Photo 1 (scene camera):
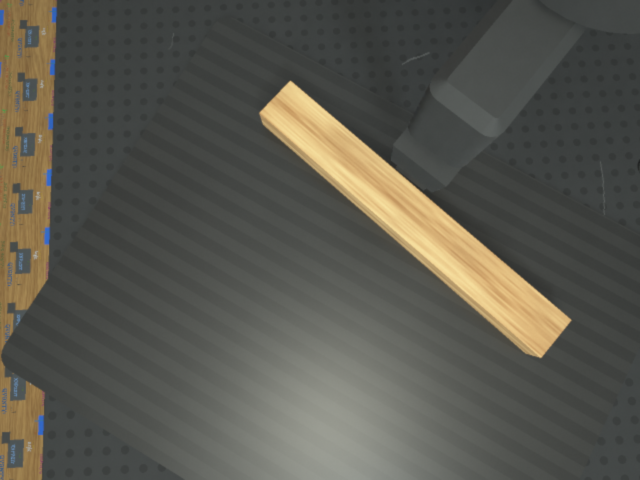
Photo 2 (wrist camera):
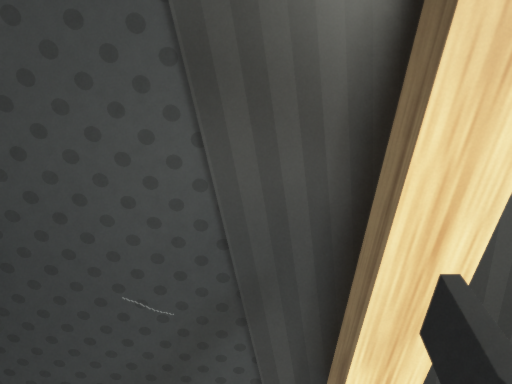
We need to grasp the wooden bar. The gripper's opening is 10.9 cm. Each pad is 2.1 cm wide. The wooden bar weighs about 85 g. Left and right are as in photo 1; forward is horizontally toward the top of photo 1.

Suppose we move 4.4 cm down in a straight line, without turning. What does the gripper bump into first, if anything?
The wooden bar
